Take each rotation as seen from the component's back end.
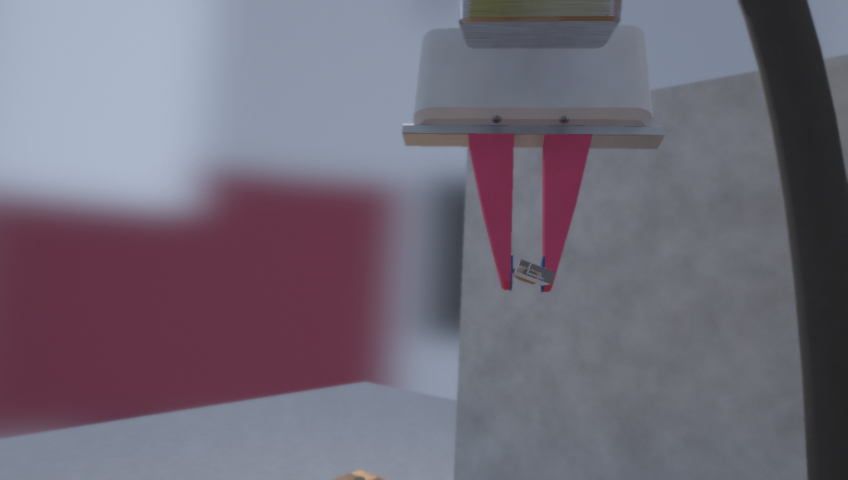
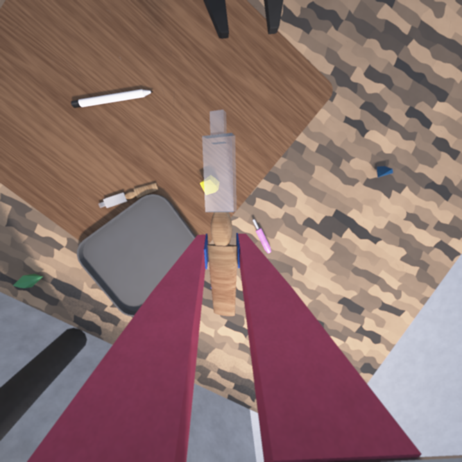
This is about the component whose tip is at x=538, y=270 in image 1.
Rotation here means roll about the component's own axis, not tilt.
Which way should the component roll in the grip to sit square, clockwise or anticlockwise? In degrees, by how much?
18.6 degrees clockwise
